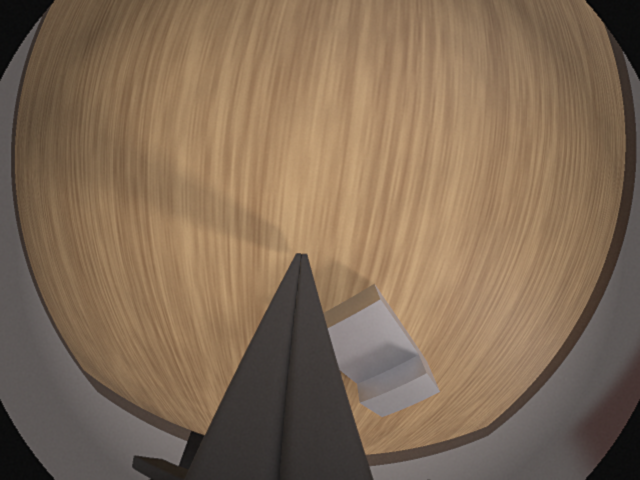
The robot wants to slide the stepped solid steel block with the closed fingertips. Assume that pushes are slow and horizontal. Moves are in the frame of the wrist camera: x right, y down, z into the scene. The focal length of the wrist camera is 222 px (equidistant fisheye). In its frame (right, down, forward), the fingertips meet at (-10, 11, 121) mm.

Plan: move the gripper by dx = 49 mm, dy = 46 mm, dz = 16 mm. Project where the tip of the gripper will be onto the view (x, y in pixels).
(379, 324)

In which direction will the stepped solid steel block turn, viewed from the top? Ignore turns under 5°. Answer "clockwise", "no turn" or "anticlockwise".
clockwise

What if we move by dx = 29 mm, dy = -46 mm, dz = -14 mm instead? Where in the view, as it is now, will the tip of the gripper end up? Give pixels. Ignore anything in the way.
(358, 170)

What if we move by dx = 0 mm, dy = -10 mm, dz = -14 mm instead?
(299, 241)
